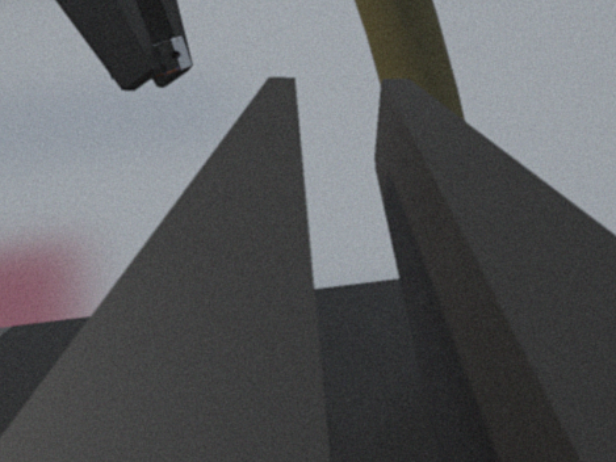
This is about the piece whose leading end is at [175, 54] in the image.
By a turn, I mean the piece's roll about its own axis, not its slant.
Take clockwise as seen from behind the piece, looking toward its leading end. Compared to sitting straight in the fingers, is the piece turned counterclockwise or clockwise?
clockwise
